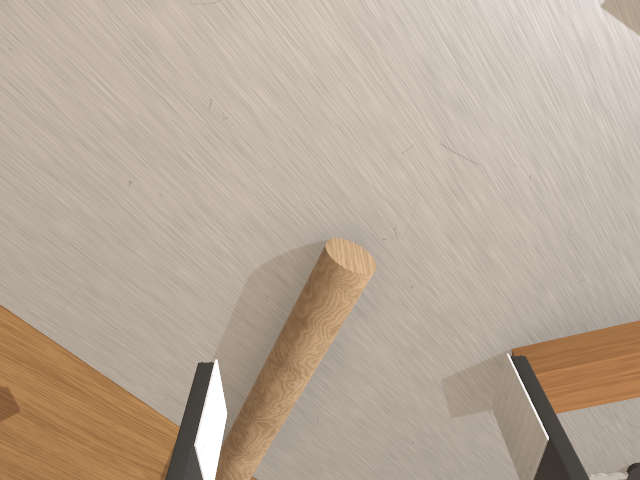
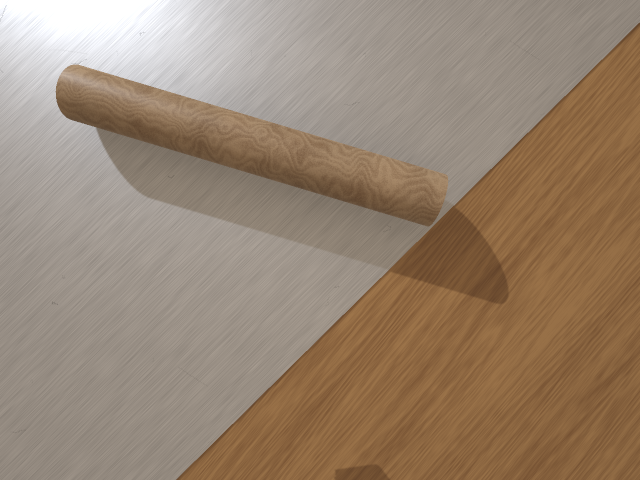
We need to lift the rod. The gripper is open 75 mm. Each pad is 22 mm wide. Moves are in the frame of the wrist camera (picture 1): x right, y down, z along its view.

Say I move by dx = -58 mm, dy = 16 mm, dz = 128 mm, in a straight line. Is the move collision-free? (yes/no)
no

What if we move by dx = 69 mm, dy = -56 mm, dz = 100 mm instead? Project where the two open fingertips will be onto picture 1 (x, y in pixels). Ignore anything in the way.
(406, 208) and (561, 204)

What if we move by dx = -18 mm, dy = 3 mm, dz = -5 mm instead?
(149, 405) and (435, 399)
